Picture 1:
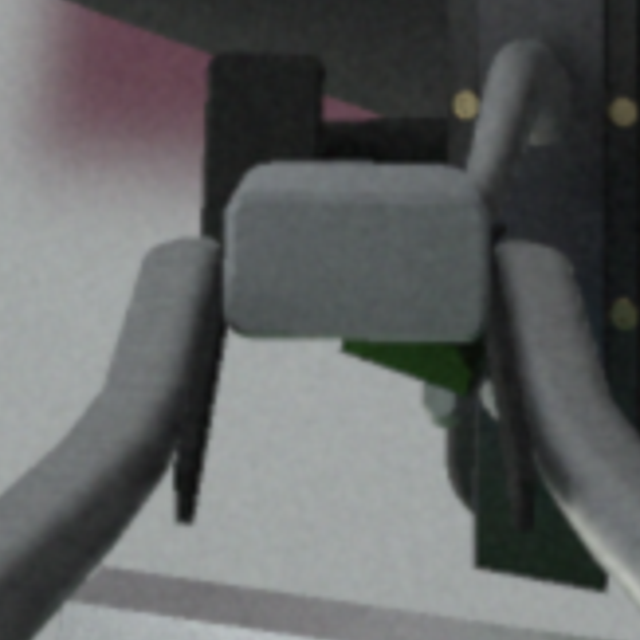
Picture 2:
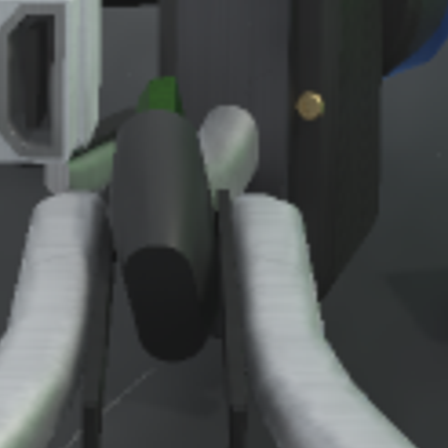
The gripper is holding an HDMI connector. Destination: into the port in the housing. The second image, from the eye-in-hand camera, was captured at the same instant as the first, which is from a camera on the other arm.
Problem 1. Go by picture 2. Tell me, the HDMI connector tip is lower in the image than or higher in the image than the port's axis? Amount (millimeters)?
Lower, 5.4 mm
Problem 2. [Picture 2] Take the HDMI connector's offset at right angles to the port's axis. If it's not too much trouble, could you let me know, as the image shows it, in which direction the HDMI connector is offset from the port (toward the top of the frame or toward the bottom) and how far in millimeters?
Toward the bottom of the frame, 5.4 mm
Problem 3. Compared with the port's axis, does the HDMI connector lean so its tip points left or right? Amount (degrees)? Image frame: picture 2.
0°
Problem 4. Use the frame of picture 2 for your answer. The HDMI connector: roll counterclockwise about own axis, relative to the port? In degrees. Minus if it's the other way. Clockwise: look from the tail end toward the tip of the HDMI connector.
12
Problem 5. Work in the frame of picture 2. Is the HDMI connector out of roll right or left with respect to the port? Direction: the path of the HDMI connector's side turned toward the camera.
Left
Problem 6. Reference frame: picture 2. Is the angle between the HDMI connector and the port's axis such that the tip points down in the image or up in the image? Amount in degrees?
Up, 19°
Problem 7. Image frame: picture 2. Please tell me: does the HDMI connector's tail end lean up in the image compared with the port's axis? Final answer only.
No
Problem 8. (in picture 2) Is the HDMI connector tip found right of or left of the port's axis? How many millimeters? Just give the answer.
Right, 15.2 mm
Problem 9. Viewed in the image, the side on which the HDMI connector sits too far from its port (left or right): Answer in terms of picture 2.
Right
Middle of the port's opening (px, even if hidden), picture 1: (357, 207)
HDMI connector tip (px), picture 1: (405, 354)
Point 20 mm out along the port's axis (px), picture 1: (357, 173)
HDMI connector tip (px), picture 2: (167, 134)
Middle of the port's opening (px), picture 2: (30, 80)
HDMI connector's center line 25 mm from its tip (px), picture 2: (165, 291)
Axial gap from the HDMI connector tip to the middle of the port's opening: 2.3 mm
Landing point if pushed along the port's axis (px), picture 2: (167, 129)
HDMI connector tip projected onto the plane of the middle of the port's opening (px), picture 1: (406, 361)
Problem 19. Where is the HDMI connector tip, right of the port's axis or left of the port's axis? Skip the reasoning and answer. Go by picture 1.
Right
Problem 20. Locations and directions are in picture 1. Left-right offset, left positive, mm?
-3.8 mm
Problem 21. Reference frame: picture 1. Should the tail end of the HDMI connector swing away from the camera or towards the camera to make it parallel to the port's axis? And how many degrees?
Can't tell exactly from this view: somewhere between 20° towards and 8° away. A closer look or another angle would help.
